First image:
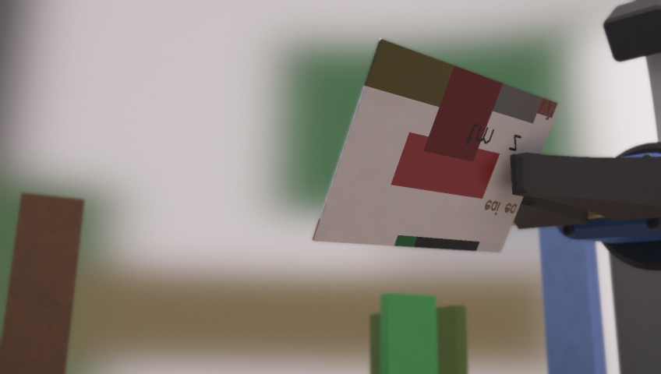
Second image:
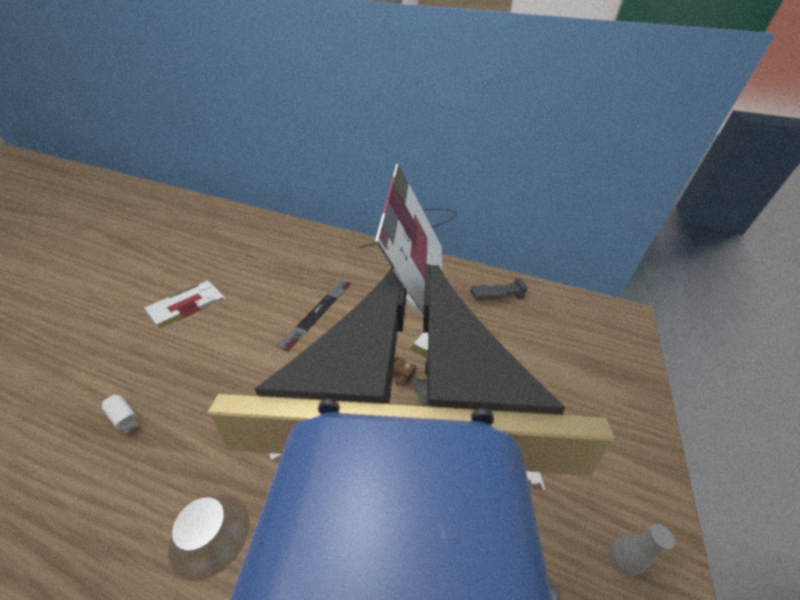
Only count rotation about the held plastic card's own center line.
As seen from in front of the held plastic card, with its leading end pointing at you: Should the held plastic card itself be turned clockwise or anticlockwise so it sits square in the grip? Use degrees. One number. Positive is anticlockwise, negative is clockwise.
28
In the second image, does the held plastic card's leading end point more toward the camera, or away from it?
away
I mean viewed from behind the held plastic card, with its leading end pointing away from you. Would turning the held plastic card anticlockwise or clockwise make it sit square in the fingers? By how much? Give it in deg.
28° clockwise
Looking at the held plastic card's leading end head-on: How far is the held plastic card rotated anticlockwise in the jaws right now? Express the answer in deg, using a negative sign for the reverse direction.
-28
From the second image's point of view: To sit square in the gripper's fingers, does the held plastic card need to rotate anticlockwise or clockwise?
clockwise
